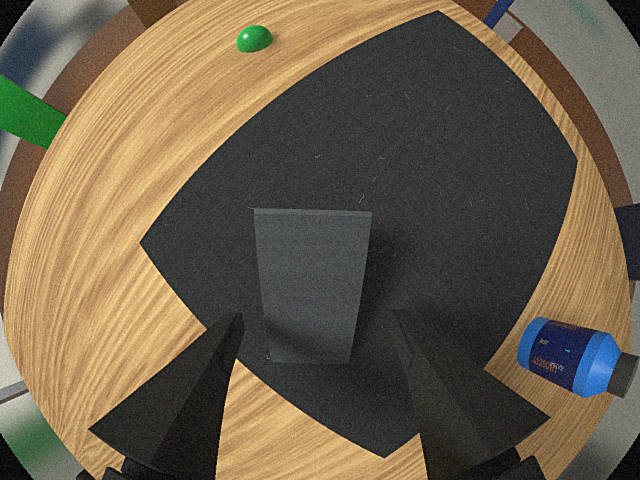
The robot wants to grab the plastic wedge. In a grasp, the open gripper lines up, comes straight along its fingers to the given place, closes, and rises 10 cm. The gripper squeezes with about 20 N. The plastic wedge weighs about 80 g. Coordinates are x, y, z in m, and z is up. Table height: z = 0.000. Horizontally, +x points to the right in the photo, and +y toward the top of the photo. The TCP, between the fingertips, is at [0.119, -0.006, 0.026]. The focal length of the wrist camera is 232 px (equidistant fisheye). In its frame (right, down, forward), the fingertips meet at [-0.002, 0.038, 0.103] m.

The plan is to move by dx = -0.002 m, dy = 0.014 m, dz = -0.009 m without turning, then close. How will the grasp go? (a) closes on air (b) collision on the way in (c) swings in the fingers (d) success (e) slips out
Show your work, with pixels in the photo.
Open fingertips: [244, 289] and [380, 287]
Their height above the table: 0.017 m
Way in: clear.
The fingers overlap it by 0.010 m from their tips.
Width at the pads: 0.045 m
Once gripped, the pads press on it head-on.
Weight: about 80 g
Center of mass: [311, 278]
The pads can hold that.
Answer: d

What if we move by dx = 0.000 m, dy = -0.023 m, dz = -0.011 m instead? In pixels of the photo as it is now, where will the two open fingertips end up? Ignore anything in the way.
[252, 355] and [380, 352]

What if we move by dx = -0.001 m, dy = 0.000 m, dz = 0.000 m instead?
[241, 320] and [386, 317]
